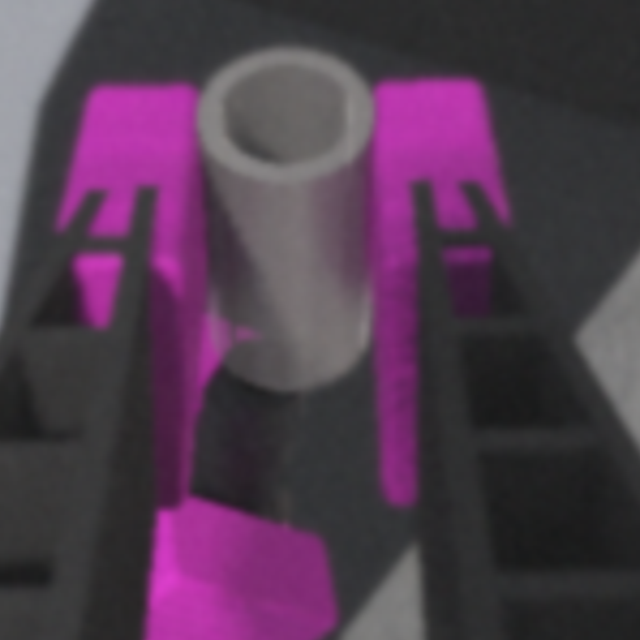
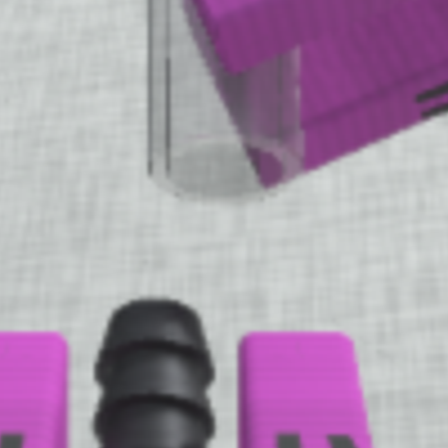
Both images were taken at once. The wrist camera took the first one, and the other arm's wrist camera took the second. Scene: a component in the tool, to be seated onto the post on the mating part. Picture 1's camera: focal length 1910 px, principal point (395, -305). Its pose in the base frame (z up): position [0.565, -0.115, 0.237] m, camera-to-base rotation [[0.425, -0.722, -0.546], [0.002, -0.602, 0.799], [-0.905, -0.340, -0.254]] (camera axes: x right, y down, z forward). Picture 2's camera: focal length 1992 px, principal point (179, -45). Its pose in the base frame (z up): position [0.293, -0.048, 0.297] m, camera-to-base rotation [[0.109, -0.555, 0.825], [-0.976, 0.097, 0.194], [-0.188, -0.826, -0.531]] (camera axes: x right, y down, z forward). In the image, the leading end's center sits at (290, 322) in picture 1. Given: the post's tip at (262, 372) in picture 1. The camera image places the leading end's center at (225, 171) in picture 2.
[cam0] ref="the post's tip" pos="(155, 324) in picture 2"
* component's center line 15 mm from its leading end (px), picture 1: (287, 208)
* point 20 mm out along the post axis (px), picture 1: (303, 230)
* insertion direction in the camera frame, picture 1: [-0.22, 0.82, 0.53]
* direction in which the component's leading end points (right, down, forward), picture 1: [-0.02, 0.82, 0.57]
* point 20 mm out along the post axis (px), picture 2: (156, 142)
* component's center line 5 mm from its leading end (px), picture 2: (224, 122)
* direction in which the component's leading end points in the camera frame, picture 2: [0.01, 0.84, -0.54]
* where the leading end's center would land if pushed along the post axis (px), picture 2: (228, 314)
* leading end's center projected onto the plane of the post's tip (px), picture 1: (257, 430)
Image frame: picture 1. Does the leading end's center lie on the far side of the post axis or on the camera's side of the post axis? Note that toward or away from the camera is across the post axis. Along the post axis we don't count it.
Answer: camera's side
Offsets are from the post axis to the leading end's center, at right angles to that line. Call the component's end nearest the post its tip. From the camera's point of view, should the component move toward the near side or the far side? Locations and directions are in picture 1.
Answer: Toward the far side.
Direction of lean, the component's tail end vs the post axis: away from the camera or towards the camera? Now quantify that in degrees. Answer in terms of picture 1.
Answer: 4.1 degrees towards
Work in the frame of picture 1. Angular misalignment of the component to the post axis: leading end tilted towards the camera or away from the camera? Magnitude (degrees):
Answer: 4.1 degrees away
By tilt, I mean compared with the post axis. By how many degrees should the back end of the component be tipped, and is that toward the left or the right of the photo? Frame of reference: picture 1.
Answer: 11.1°, toward the right.
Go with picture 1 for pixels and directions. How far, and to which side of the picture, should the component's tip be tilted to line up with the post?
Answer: 11.1° to the left
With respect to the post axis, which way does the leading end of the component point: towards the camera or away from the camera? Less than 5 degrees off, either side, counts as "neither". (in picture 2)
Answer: away
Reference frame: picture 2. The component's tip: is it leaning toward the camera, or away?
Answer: away
